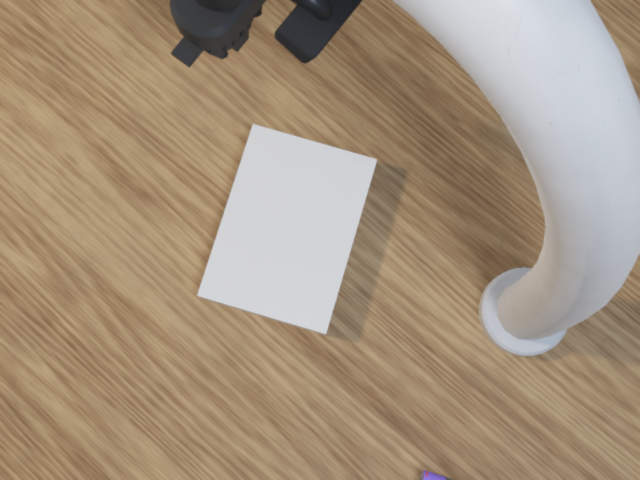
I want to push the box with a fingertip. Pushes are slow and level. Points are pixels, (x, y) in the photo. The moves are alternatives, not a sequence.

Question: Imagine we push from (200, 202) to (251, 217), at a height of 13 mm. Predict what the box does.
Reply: It slides along with almost no turn.

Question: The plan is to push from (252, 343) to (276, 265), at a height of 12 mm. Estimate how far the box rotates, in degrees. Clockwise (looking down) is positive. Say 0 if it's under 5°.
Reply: 0

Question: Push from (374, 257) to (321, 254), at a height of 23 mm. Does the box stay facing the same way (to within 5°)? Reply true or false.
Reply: false

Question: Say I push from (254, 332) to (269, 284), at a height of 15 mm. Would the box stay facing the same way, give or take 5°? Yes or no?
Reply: Yes
